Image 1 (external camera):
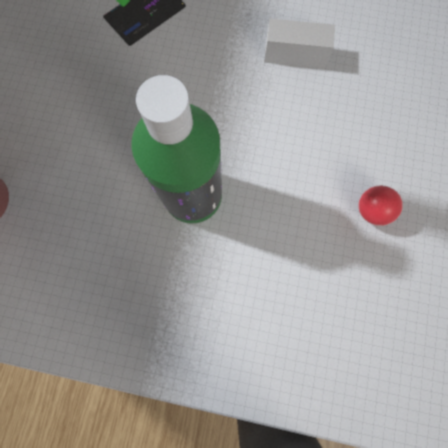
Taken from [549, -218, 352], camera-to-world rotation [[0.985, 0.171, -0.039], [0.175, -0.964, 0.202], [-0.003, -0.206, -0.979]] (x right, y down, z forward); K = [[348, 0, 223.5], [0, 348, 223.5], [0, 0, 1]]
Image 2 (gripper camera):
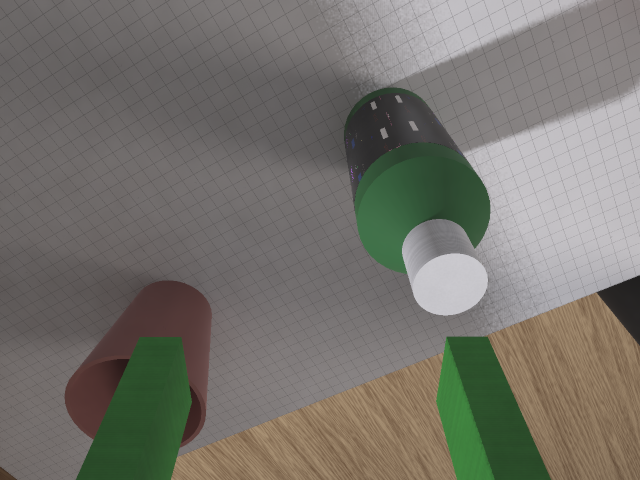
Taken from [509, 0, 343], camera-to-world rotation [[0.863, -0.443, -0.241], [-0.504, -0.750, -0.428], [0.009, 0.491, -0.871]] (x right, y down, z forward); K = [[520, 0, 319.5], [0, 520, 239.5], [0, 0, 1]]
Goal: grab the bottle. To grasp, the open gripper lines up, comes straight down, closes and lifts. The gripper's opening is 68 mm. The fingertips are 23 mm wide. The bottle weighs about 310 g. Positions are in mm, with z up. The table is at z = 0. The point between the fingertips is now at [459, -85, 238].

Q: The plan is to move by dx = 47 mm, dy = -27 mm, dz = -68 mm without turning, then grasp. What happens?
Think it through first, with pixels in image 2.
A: Open fingertips: [368, 241] and [545, 241]
Their height above the table: 170 mm
Way in: clear.
The fingers overlap it by 12 mm from their tips.
Width at the pads: 27 mm
Once gripped, the pads press on it about 5° from head-on.
Weight: about 310 g
Center of mass: [406, 175], 8 mm horizontally from the middle of where it's gripped
The pads can hold that.
Answer: It's held firmly, and lifts cleanly.

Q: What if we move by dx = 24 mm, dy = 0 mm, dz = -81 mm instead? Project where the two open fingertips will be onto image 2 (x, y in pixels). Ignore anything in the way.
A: [281, 198] and [453, 198]

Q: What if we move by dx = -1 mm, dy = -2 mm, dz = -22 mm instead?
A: [203, 323] and [424, 323]
